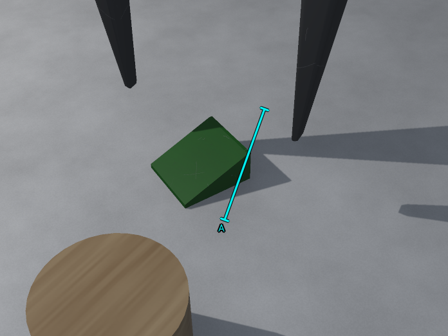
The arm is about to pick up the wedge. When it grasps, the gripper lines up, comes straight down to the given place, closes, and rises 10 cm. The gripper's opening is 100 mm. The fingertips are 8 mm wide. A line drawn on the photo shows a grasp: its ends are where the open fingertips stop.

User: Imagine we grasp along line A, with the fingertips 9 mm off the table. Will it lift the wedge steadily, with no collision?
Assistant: No
